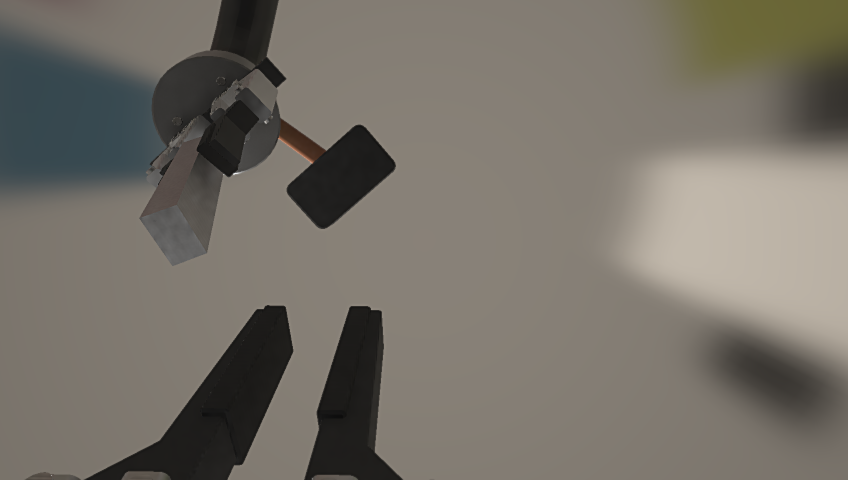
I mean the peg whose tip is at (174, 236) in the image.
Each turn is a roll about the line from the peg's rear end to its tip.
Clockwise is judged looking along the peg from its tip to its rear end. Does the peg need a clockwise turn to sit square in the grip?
no

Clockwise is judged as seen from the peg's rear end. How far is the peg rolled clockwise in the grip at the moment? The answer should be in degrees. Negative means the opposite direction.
-22.2

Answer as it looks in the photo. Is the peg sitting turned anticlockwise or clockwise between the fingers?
clockwise

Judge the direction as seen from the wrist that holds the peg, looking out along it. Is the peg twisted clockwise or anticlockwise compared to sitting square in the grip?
anticlockwise
